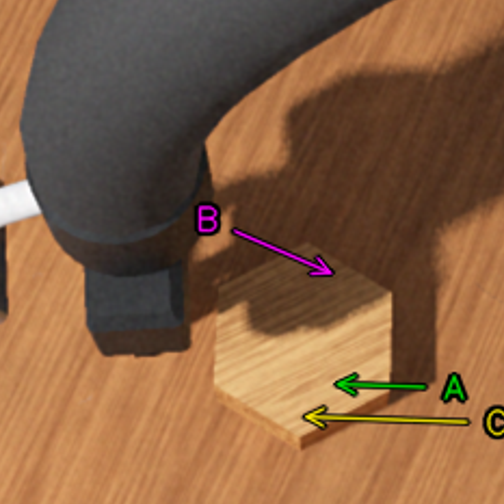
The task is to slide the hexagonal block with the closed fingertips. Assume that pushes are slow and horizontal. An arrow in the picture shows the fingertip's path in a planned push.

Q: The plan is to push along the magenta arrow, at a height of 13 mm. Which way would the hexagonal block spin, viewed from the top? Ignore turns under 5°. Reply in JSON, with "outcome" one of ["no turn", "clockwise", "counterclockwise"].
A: {"outcome": "clockwise"}
